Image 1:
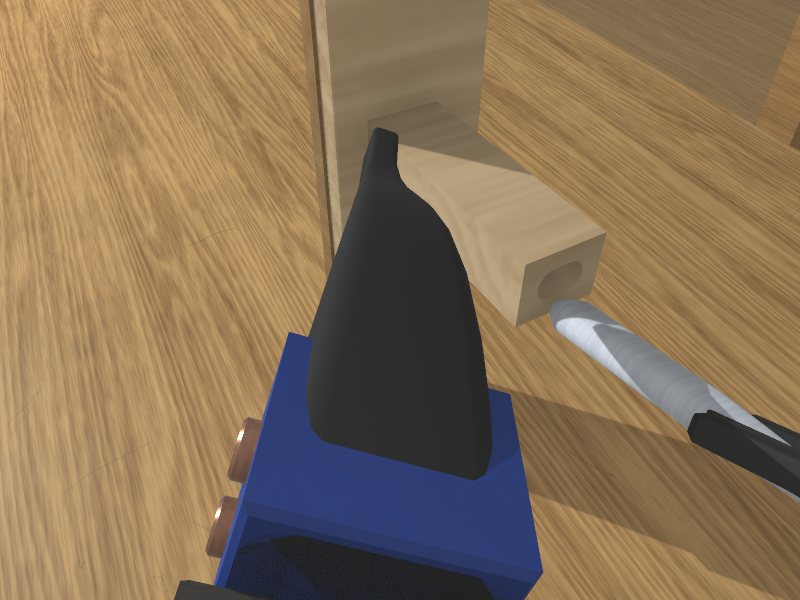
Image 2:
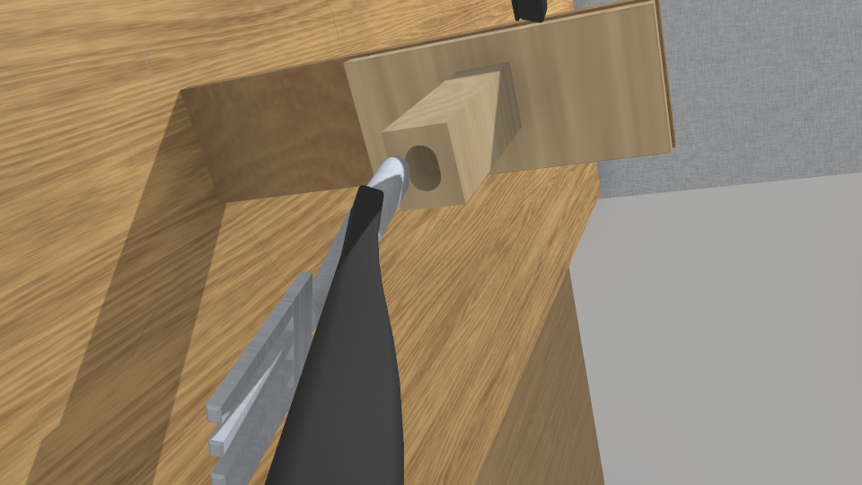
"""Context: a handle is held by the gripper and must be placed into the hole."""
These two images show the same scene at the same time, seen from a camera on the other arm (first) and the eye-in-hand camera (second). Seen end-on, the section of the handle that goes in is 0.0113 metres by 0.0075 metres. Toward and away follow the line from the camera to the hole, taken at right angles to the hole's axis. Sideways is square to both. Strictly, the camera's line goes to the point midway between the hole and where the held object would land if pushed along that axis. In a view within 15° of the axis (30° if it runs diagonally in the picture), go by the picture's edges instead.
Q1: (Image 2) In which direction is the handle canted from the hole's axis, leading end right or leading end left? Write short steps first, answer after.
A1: Leading end at (398, 171)
50 mm back along its center line: (352, 246)
If it were straight, that would be at (315, 251)
The difference has a component of 35.8 px right
At about 4.36 px/mm, that's 35.8 / 4.36 = 8.2 mm
Its tail end leans asin(8.2 / 50) = 9° that way, so its leading end points left
Final answer: left
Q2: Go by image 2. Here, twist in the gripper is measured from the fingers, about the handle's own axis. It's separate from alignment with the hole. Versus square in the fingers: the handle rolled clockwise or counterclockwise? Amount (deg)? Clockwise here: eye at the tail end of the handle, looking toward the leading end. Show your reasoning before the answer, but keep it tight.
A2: Across its leading end, its midline runs from (389, 170) to (406, 172)
Square in the fingers, that would run from (390, 168) to (405, 174)
So it's rolled about 16° counterclockwise
Final answer: counterclockwise, 16°
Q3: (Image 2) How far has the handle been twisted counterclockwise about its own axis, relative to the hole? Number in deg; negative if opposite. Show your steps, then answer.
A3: Across its leading end, its midline runs from (389, 170) to (406, 172)
Matched to the hole, that would run from (390, 172) to (406, 170)
So it's rolled about 17° clockwise
Final answer: -17
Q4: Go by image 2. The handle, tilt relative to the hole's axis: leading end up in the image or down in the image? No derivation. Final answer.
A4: down
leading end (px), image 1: (560, 308)
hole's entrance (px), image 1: (560, 280)
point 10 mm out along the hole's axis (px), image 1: (589, 306)
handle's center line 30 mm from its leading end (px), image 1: (658, 378)
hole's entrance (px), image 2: (423, 168)
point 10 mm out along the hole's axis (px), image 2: (410, 181)
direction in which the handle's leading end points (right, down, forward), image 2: [0.15, -0.40, 0.90]
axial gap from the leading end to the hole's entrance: 2.5 mm
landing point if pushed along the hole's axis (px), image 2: (401, 168)
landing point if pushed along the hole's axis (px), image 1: (553, 301)
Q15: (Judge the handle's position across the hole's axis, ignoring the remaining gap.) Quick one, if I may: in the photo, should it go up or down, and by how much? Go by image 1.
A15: Up, 4.7 mm
